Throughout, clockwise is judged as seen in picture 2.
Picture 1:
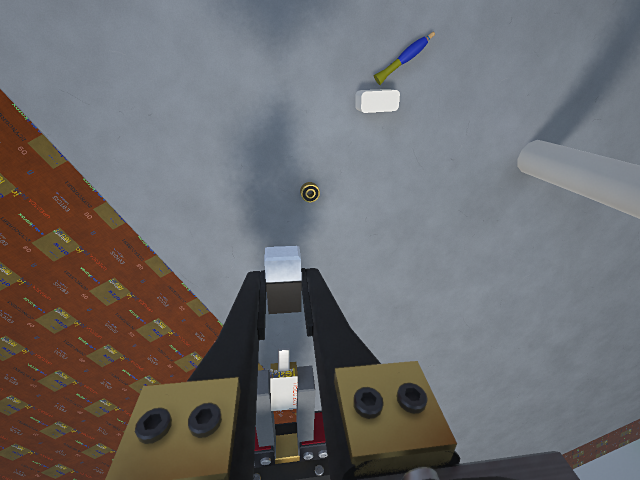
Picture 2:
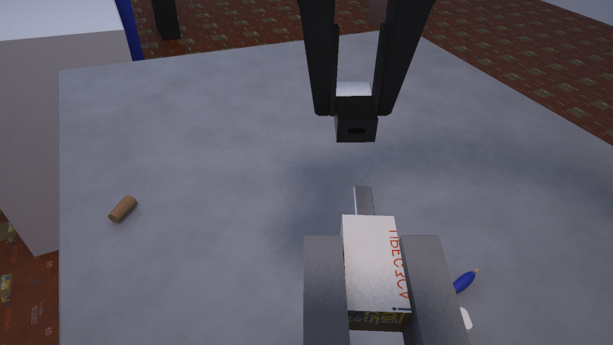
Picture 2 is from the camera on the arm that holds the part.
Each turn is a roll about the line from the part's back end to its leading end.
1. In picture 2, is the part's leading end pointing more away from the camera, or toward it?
Away

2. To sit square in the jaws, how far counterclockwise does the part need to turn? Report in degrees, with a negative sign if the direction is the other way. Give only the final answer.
0.3
